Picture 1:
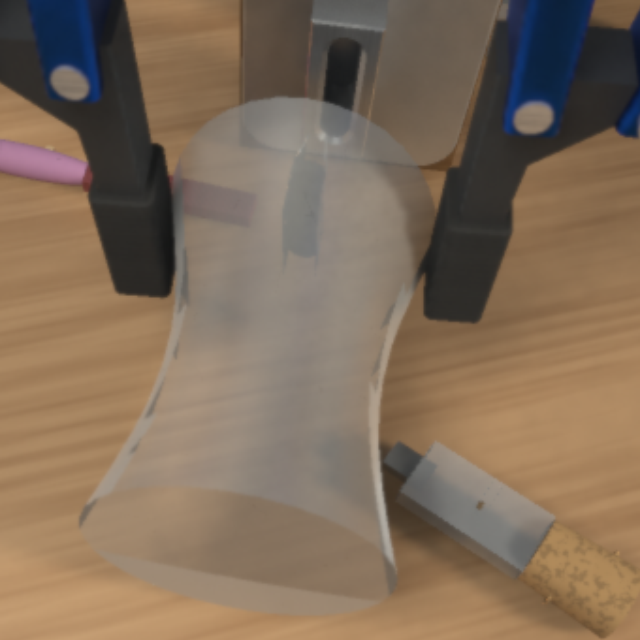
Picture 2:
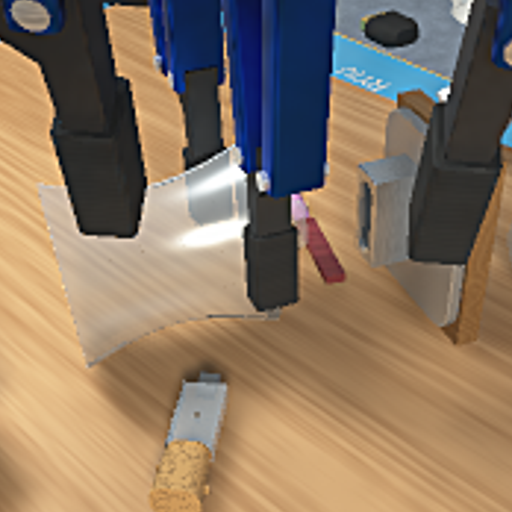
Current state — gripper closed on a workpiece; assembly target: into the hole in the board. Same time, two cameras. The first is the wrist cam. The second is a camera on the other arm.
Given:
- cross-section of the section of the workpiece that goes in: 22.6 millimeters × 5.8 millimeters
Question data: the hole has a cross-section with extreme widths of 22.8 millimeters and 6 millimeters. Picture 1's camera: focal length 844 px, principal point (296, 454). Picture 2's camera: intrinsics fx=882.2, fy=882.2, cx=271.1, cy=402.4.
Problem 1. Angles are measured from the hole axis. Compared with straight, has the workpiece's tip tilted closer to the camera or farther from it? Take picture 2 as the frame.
Closer to the camera.
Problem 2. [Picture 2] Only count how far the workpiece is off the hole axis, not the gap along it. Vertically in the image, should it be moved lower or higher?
Lower
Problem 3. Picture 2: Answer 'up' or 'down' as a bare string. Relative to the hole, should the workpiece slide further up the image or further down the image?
down
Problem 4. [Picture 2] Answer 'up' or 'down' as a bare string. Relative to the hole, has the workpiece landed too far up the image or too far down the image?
up
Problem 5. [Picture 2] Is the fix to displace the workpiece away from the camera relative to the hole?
No
